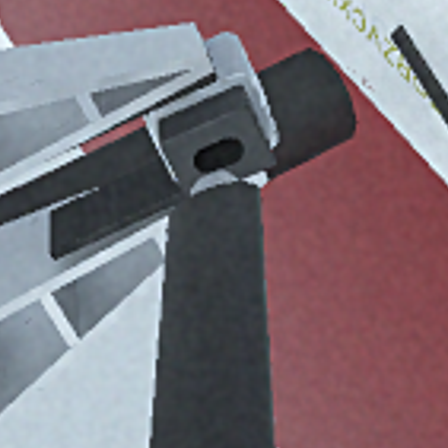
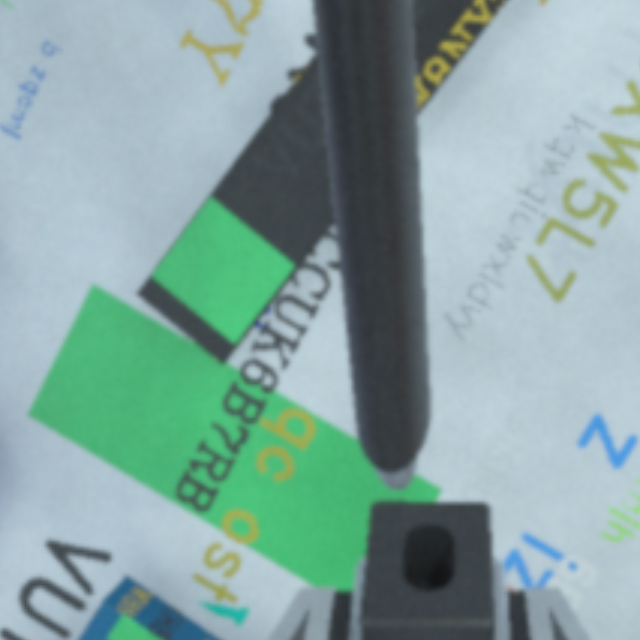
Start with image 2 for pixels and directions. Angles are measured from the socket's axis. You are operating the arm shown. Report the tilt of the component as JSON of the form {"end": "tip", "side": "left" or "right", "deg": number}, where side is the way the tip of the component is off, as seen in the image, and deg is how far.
{"end": "tip", "side": "right", "deg": 1.8}

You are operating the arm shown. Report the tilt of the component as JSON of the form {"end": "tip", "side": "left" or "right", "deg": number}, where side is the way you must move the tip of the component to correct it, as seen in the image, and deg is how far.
{"end": "tip", "side": "left", "deg": 1.8}

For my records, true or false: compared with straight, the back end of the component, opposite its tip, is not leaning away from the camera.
True

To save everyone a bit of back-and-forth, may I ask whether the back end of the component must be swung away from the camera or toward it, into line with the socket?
Away

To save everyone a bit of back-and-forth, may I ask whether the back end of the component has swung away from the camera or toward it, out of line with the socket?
Toward

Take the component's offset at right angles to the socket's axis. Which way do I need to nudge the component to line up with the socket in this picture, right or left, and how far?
Right, 2 mm

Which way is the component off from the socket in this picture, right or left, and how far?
Left, 2 mm

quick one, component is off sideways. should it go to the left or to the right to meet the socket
to the right

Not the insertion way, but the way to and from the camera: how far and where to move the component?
1 mm farther from the camera
